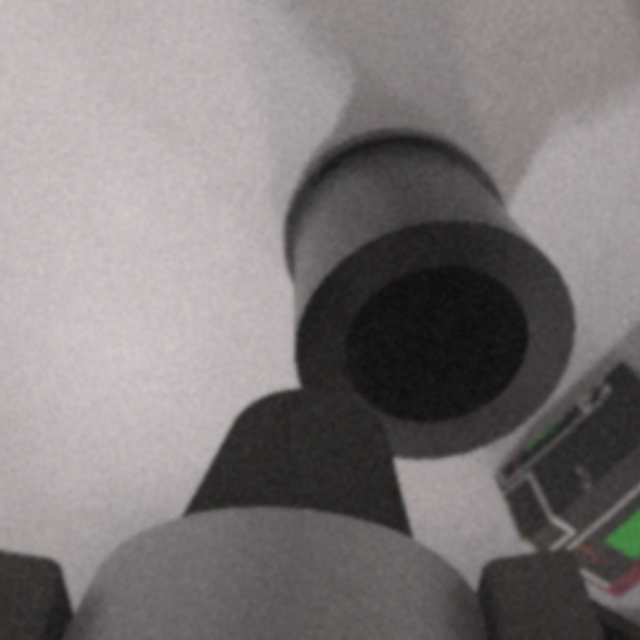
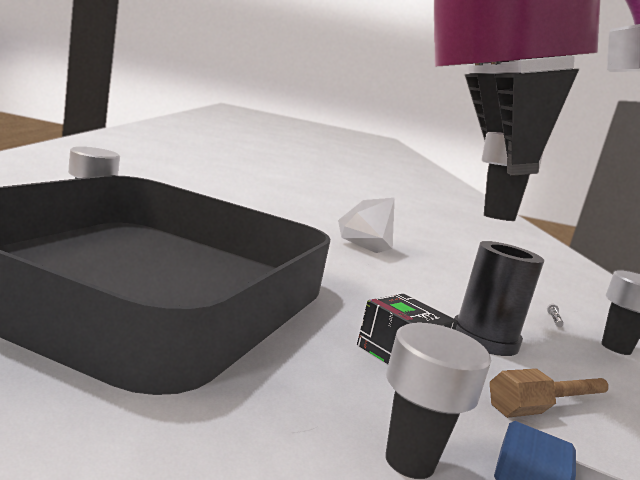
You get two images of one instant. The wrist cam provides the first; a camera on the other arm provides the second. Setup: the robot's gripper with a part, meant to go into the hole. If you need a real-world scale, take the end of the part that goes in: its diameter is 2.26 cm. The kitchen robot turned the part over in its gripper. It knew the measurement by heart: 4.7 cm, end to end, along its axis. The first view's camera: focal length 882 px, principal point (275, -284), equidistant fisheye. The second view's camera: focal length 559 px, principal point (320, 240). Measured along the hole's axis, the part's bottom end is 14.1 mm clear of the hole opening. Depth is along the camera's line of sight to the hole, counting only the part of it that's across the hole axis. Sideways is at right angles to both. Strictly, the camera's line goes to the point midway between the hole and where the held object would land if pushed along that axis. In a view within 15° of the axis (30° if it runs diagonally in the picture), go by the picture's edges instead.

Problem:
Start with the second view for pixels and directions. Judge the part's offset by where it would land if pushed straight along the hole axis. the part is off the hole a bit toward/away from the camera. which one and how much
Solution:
away, 13 mm
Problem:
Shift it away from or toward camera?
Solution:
Toward
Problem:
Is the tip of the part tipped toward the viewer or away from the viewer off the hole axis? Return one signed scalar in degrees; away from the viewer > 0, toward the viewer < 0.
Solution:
-3
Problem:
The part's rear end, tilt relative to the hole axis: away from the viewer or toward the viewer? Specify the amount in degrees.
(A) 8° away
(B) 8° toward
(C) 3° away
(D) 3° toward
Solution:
C
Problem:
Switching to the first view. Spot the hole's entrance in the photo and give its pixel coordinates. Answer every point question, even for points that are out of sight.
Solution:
(438, 347)
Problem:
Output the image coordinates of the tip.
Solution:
(307, 449)
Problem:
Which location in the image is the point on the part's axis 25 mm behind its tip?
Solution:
(287, 595)
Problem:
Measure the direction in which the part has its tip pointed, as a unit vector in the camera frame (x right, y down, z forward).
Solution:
[0.10, 0.22, 0.97]
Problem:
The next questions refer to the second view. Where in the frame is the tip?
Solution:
(499, 218)
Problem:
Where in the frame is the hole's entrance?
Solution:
(511, 251)
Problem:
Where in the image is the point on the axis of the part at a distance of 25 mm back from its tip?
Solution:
(508, 174)
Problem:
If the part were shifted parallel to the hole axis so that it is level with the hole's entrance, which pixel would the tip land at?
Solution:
(492, 241)
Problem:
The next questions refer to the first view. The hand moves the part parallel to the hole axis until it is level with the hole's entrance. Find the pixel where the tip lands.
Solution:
(306, 395)
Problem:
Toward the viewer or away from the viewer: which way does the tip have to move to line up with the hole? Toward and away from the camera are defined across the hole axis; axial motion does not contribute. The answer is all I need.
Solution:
Toward
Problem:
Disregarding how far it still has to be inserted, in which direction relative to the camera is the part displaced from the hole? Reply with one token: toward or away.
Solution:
away
